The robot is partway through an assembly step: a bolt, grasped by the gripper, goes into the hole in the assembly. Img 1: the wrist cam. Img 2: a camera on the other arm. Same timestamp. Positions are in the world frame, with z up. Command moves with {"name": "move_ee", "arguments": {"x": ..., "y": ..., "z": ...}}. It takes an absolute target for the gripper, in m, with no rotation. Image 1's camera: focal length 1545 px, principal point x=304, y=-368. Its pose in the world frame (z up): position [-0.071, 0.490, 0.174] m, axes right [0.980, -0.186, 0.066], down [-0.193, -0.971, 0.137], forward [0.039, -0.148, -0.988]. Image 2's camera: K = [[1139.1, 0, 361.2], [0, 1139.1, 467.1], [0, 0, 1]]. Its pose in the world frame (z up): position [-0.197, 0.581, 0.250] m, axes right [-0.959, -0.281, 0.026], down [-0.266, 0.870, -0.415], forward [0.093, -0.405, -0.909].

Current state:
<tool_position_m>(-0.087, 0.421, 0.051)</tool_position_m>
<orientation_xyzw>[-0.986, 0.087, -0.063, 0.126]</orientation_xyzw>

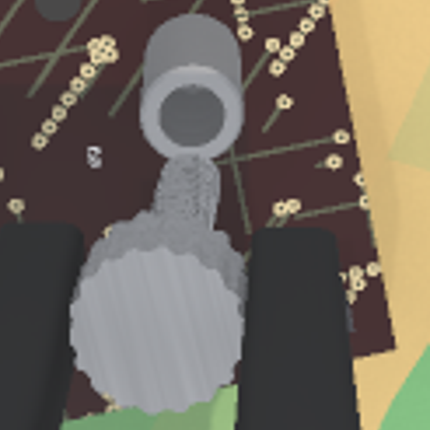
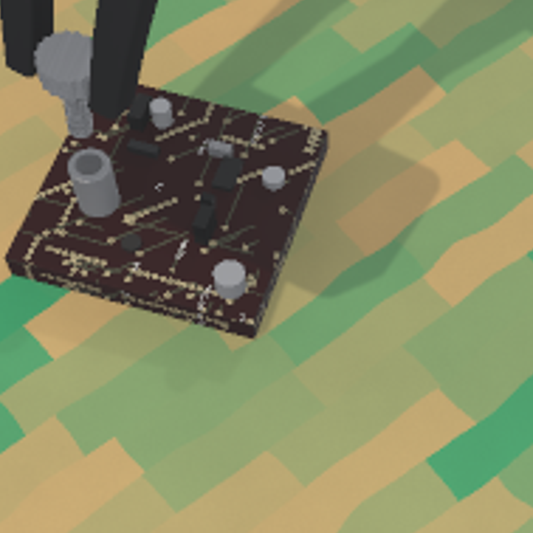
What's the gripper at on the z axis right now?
0.051
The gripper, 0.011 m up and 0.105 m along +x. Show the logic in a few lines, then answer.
Now at (-0.087, 0.421, 0.051)
Move by (0.105, 0.000, 0.011)
x: -0.087 + 0.105 = 0.018
y: 0.421 + 0.000 = 0.421
z: 0.051 + 0.011 = 0.062
=> {"name": "move_ee", "arguments": {"x": 0.018, "y": 0.421, "z": 0.062}}
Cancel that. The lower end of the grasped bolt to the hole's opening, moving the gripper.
{"name": "move_ee", "arguments": {"x": -0.087, "y": 0.422, "z": 0.039}}
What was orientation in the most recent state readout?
[-0.986, 0.087, -0.063, 0.126]
